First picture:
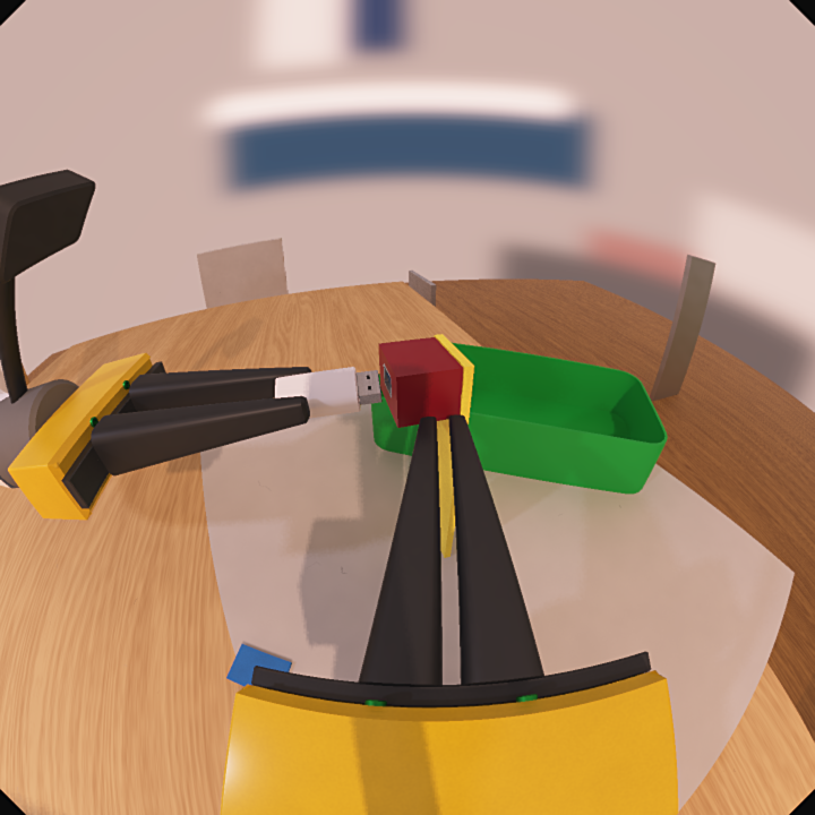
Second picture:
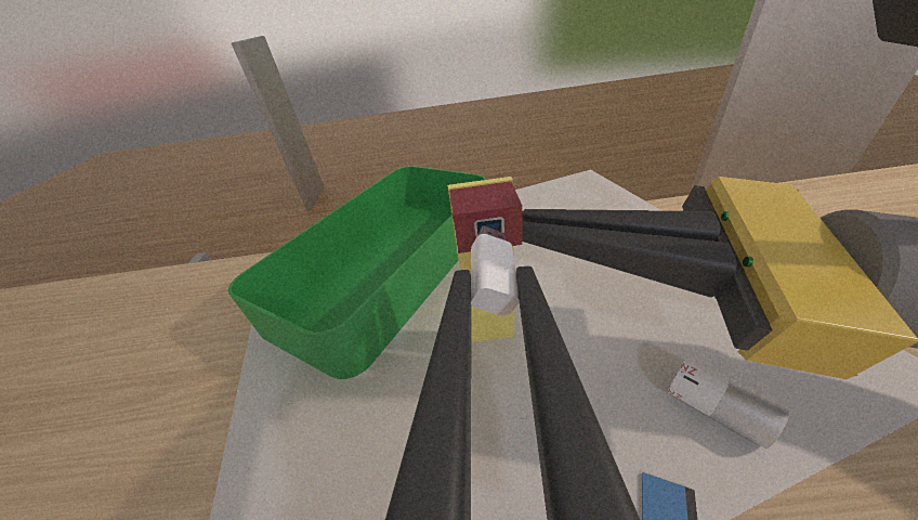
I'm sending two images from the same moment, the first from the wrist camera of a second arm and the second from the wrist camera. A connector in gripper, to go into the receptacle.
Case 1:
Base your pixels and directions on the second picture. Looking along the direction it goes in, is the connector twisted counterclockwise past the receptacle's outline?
No.
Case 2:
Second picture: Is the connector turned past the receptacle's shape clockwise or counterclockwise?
clockwise
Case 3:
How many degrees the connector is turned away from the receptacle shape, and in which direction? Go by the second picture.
28° clockwise
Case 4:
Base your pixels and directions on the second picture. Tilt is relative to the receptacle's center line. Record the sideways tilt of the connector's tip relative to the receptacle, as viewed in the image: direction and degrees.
Right, 7°
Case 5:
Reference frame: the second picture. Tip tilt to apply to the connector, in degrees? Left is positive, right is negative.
+7°
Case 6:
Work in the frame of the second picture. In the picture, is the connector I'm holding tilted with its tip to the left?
No
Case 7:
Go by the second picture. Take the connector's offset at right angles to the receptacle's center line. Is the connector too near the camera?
No
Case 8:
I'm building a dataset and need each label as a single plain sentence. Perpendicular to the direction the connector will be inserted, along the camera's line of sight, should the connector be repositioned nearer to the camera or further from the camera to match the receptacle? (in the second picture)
It should be repositioned nearer to the camera.
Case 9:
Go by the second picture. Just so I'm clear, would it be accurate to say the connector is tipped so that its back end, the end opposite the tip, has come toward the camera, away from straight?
No
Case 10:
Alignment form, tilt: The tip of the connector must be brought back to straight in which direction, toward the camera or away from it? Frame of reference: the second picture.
The tip must be brought back 2° away from the camera.
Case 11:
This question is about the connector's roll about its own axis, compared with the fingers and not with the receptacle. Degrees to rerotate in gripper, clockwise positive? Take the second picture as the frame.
-28°
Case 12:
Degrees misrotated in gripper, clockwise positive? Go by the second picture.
+28°
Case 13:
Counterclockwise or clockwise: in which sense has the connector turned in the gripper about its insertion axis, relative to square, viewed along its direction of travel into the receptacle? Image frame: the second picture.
Clockwise
